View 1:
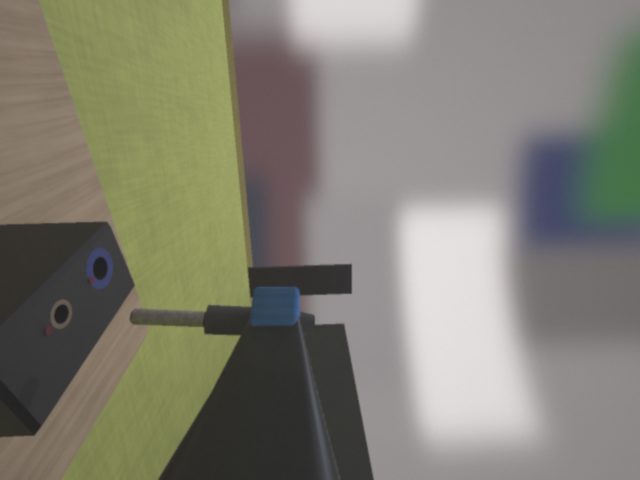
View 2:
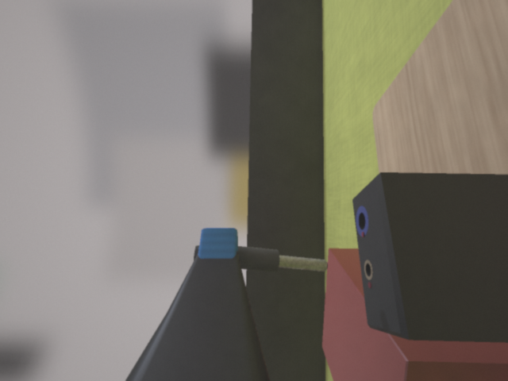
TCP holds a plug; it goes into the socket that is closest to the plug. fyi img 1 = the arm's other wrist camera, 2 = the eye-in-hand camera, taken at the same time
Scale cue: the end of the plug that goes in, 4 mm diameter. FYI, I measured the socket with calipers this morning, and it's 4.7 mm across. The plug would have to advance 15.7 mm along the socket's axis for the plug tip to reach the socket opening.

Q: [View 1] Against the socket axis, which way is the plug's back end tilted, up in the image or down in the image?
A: down

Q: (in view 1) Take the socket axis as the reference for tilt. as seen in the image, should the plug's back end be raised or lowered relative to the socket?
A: it should be raised.
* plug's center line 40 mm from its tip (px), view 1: (292,322)
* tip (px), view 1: (131,316)
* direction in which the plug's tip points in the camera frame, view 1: [-0.98, -0.08, -0.16]
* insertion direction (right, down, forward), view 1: [-1.00, 0.03, -0.02]
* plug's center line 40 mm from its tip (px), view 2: (212,254)

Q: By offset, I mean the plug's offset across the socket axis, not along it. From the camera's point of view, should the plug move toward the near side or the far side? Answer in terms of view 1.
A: Toward the near side.

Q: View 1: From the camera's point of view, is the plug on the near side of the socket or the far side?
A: The far side.
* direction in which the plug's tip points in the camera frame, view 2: [0.98, 0.13, 0.12]
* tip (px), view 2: (326,265)
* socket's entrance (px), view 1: (61,314)
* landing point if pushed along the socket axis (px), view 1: (67,318)
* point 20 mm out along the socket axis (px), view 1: (145,311)
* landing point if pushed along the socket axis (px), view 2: (370,266)

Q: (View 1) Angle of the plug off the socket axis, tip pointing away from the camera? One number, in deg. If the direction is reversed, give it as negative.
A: -9

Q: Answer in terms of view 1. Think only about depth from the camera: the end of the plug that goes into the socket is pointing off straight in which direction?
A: Toward the camera
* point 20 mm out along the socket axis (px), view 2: (312,268)

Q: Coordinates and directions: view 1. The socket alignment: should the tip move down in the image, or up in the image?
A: up

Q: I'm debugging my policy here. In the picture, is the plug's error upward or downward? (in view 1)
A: Downward
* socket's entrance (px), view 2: (368,269)
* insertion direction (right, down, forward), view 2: [1.00, 0.02, -0.01]
